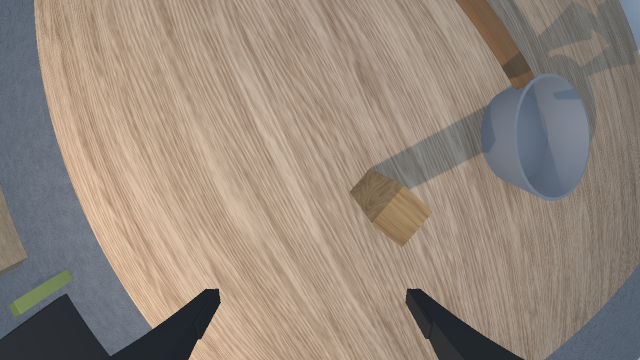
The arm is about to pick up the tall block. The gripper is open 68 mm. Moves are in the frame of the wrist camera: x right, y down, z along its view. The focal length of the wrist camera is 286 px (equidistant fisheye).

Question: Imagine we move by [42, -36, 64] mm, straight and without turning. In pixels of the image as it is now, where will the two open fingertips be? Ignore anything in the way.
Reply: [329, 191] and [442, 190]

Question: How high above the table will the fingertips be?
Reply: 121 mm

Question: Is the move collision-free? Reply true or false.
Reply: true

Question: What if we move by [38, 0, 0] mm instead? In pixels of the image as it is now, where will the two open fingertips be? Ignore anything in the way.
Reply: [324, 300] and [491, 284]

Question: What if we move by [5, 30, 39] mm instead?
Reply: [258, 319] and [389, 317]
